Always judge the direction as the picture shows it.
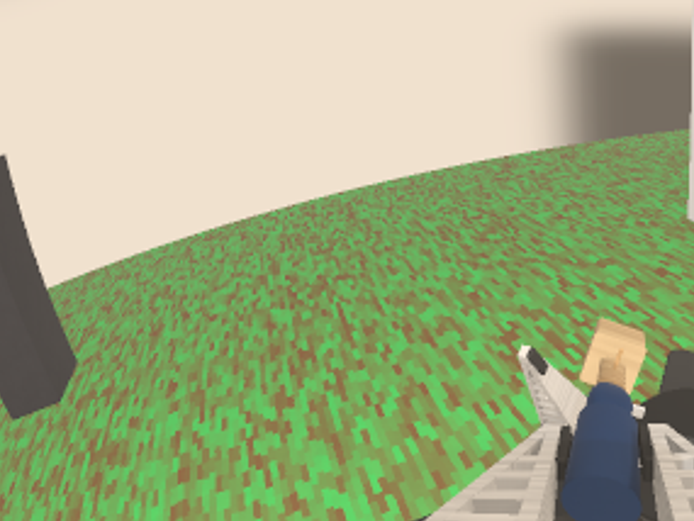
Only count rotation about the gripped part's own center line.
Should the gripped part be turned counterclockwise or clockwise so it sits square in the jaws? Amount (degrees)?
counterclockwise, 20 degrees

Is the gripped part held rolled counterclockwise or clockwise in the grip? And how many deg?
clockwise, 20 degrees

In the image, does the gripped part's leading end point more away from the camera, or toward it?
away
